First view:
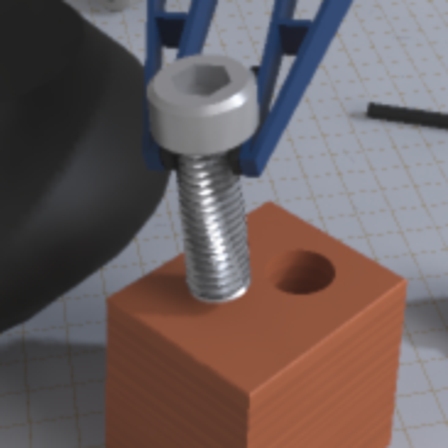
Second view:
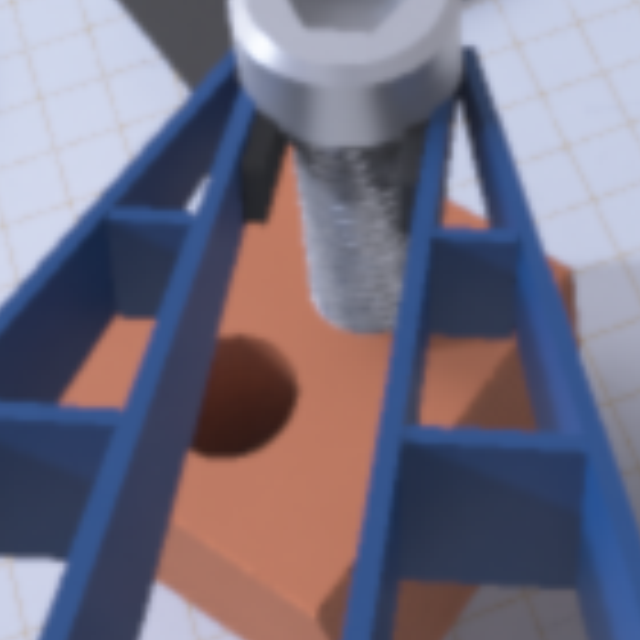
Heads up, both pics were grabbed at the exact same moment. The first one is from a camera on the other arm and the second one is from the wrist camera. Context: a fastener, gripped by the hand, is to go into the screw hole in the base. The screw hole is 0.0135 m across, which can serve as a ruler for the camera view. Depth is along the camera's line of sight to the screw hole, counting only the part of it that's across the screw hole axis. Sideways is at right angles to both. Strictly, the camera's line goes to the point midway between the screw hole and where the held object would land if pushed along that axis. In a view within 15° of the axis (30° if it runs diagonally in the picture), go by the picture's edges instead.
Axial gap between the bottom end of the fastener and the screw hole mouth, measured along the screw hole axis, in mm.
3.3 mm
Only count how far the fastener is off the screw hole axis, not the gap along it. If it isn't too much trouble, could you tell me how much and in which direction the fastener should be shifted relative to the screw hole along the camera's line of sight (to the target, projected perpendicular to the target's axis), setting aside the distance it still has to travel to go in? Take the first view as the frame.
7.8 mm away from the camera
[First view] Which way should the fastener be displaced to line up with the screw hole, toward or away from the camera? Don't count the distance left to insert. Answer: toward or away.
away
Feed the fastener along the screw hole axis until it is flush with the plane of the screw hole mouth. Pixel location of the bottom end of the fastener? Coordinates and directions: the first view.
[218, 297]
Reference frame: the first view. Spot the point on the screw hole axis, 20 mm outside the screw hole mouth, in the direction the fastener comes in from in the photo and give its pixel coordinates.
[306, 185]
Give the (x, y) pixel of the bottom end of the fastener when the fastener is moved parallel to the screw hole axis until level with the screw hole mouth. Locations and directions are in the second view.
[374, 302]
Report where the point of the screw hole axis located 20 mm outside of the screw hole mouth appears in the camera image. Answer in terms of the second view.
[185, 302]
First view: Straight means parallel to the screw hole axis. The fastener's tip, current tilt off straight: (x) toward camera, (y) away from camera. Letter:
y
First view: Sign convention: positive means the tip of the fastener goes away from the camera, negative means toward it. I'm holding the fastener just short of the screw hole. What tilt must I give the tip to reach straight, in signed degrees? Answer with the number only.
-3
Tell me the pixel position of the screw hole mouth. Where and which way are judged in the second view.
[230, 396]
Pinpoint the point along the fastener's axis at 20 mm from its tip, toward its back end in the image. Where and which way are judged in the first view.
[211, 197]
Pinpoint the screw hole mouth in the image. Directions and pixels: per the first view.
[300, 271]
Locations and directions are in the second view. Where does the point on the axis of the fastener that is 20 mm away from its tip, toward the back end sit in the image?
[361, 171]
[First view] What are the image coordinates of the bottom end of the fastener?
[219, 283]
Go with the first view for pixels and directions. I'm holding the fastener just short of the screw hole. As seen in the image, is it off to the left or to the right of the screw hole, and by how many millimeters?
To the left, 15.1 mm
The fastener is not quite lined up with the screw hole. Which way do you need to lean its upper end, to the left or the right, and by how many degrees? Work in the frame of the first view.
To the right, 6°
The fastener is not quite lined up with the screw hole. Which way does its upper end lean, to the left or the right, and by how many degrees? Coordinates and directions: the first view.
To the left, 6°
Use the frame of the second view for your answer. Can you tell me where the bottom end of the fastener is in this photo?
[370, 287]
